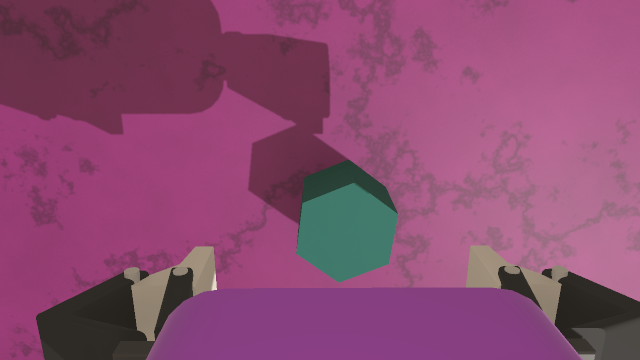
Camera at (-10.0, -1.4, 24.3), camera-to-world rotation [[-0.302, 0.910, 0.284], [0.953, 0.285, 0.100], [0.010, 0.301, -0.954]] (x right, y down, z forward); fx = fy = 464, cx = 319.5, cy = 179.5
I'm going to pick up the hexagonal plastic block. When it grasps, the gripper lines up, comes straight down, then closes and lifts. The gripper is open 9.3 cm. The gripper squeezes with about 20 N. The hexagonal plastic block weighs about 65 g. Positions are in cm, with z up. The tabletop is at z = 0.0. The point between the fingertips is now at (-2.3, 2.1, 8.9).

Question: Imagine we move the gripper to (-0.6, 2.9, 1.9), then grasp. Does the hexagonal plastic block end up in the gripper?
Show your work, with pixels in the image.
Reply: Open fingertips: (249, 238) and (426, 237)
Their height above the table: 1.9 cm
Way in: clear.
The fingers overlap it by 2.1 cm from their tips.
Width at the pads: 4.5 cm
Once gripped, the pads press on it head-on.
Weight: about 65 g
Center of mass: (344, 218), 1.2 cm horizontally from the middle of where it's gripped
The pads can hold that.
Answer: Yes

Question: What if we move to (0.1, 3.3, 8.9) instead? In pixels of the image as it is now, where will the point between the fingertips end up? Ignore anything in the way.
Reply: (353, 331)

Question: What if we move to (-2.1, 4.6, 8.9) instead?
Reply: (403, 293)

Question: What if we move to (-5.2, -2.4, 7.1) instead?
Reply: (250, 150)

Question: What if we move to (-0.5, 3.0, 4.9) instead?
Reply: (344, 266)
